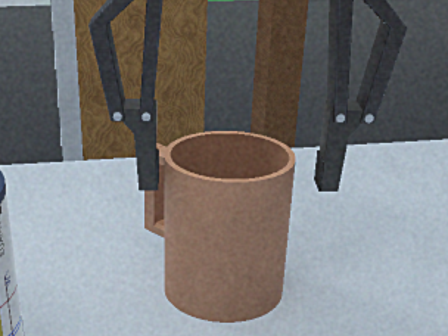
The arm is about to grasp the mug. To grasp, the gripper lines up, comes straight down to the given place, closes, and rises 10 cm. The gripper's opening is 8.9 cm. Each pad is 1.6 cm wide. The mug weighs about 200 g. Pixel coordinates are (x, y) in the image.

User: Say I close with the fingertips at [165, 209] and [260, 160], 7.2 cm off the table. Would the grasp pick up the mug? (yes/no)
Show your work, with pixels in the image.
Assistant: Way in: clear.
The fingers overlap it by 1.8 cm from their tips.
Width at the pads: 7.3 cm
Once gripped, the pads press on it head-on.
Weight: about 200 g
Center of mass: [217, 230], 0.0 cm horizontally from the middle of where it's gripped
The pads can hold that.
Answer: yes
